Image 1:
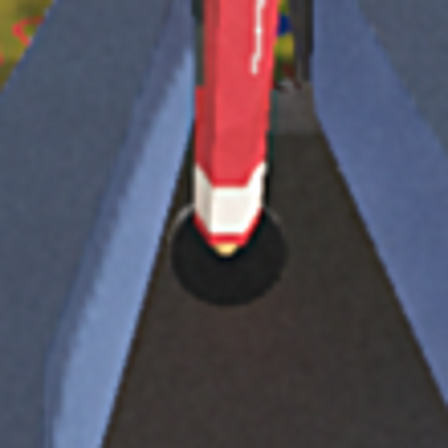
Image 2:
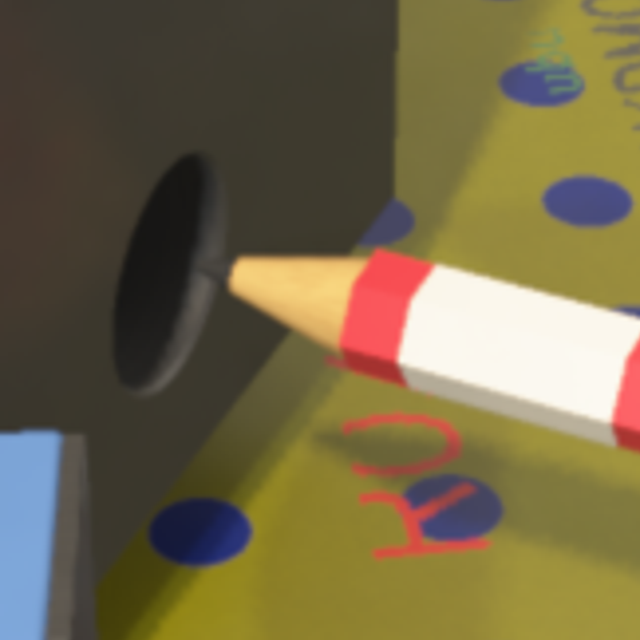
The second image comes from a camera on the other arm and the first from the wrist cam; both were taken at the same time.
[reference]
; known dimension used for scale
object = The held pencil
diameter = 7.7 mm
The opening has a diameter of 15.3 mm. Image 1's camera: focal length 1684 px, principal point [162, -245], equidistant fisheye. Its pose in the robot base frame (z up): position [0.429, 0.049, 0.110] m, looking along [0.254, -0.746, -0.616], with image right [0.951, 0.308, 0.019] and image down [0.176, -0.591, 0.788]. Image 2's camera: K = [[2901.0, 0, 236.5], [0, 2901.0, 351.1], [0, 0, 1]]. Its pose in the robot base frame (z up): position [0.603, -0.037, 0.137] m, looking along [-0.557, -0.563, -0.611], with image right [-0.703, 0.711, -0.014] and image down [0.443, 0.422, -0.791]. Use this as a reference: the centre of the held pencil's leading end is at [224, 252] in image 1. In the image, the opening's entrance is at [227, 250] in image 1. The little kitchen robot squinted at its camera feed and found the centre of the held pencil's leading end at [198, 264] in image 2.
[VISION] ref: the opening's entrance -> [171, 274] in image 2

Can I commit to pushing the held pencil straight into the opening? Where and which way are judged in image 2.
Yes. It's lined up and straight, so slide it straight in.
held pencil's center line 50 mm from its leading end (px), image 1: [233, 77]
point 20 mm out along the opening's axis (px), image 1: [230, 190]
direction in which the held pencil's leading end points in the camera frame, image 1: [0.01, 0.62, 0.79]
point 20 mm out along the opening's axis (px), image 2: [467, 356]
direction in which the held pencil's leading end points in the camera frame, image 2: [-0.90, -0.26, 0.35]
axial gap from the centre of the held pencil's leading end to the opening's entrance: 0.002 m
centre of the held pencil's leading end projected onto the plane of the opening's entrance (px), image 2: [174, 257]
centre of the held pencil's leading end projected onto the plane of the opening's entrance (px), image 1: [223, 257]
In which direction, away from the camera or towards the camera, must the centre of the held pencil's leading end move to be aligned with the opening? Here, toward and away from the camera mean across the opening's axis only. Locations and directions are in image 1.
away
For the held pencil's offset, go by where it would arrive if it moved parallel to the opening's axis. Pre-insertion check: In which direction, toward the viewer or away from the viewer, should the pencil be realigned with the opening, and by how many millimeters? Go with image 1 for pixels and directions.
Away from the viewer, 1 mm
